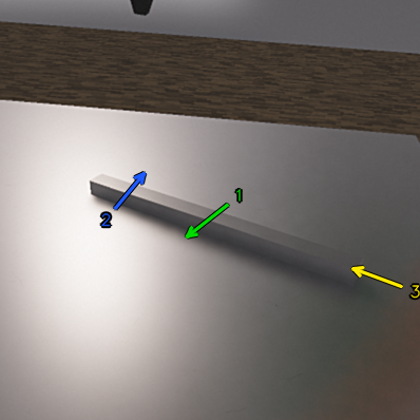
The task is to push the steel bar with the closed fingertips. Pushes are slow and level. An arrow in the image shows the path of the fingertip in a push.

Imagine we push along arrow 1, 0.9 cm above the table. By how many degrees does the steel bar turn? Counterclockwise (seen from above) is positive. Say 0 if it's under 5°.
21
